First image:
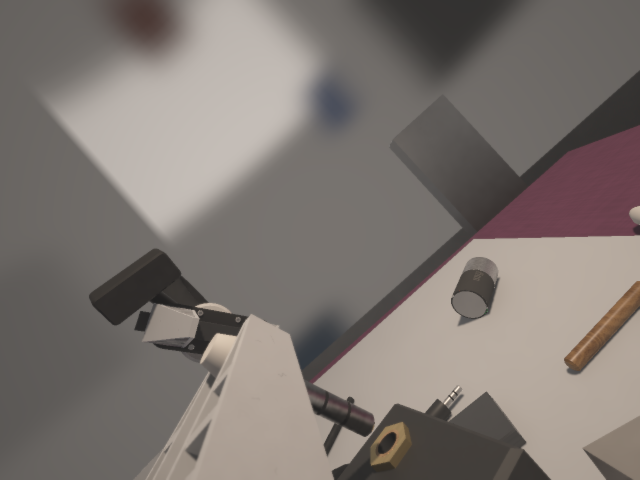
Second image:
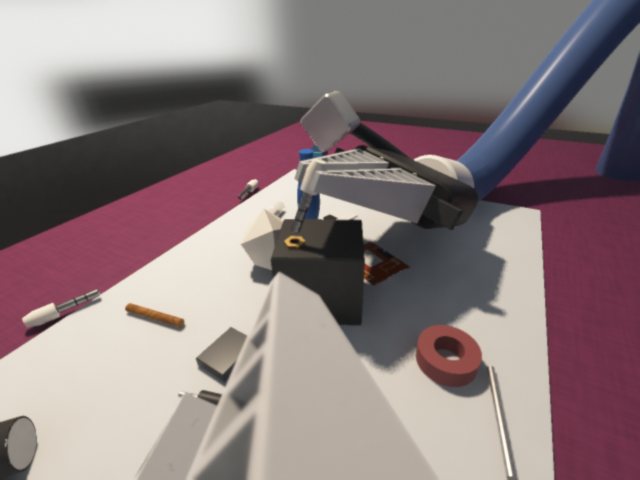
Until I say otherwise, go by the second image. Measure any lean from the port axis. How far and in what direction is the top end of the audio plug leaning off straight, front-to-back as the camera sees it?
6° away from the camera
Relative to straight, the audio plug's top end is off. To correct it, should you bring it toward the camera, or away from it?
toward
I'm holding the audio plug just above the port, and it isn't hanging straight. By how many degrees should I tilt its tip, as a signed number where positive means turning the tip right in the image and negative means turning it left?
22°
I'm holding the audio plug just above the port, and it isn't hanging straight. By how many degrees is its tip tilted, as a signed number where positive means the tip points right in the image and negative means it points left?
-22°
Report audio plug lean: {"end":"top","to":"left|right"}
{"end":"top","to":"right"}
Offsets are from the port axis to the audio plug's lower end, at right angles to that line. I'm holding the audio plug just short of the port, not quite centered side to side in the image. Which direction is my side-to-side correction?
Leftward.
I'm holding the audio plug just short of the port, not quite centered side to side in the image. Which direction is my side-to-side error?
Rightward.
